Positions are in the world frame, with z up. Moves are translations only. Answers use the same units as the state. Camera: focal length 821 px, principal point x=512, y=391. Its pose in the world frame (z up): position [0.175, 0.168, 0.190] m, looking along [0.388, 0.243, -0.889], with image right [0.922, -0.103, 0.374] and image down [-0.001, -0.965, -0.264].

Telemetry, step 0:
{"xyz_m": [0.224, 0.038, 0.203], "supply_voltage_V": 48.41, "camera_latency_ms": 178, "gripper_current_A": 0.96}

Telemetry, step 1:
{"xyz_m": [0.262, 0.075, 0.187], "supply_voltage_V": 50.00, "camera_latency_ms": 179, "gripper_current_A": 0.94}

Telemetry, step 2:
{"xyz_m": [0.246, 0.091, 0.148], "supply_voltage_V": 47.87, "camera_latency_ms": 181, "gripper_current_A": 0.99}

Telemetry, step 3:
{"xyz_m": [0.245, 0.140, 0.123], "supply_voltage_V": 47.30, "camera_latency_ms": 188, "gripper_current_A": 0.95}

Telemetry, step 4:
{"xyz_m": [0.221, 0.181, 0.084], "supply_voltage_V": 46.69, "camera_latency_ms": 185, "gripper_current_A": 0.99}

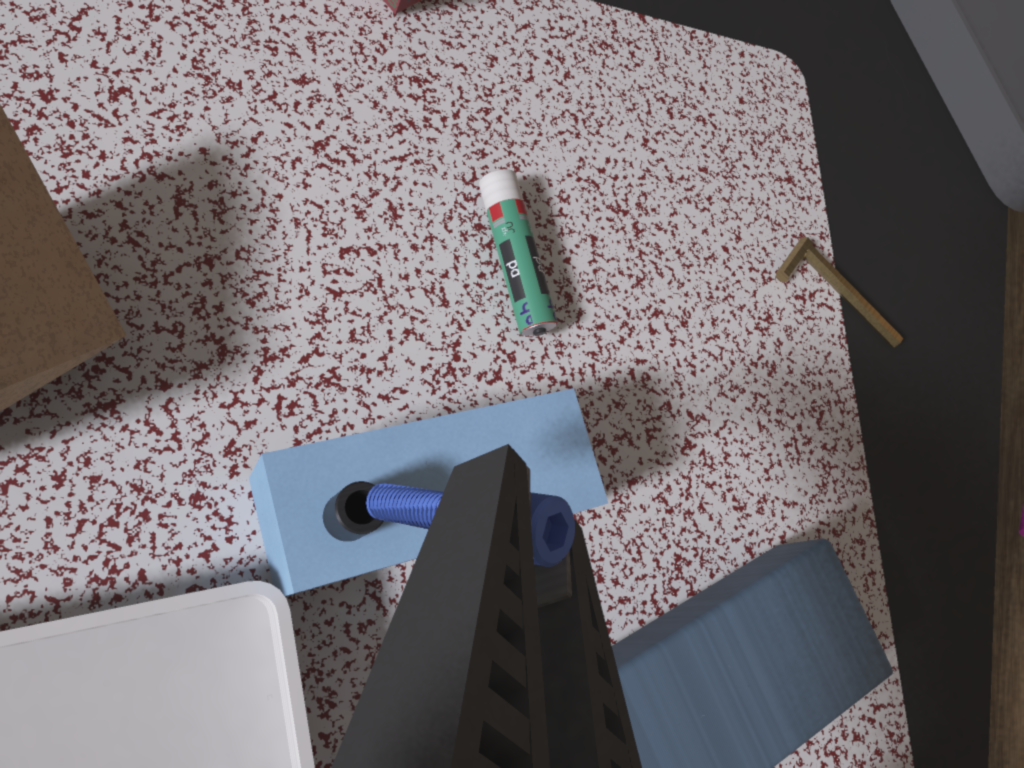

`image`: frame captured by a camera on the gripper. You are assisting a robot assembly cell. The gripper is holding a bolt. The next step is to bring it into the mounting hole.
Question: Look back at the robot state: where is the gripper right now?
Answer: [0.221, 0.181, 0.084]

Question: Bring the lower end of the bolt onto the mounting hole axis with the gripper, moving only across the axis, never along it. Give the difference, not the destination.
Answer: [0.001, 0.002, 0.000]

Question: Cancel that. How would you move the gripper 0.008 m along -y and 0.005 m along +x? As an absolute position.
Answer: [0.226, 0.173, 0.084]

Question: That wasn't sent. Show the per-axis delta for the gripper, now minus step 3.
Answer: [-0.024, 0.041, -0.039]
